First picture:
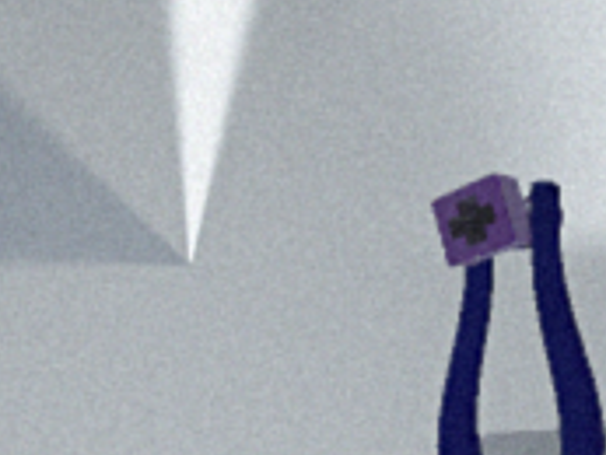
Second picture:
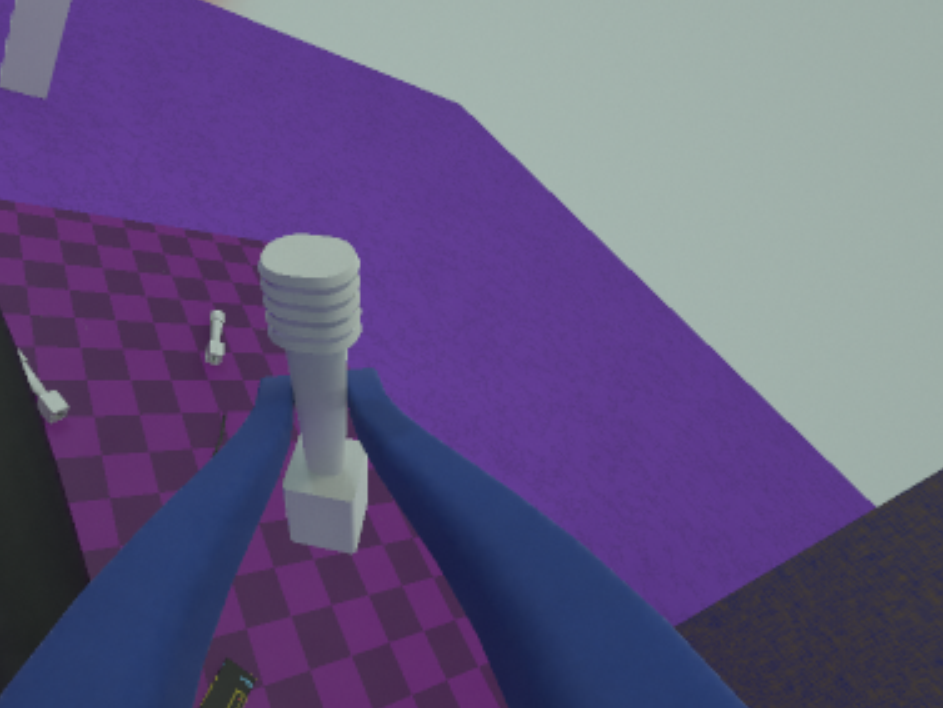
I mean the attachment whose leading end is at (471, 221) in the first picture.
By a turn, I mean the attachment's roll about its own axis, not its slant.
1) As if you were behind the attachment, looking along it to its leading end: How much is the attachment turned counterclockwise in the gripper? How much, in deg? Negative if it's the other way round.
-18
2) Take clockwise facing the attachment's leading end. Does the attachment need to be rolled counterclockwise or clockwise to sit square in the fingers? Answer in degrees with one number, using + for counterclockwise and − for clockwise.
-18
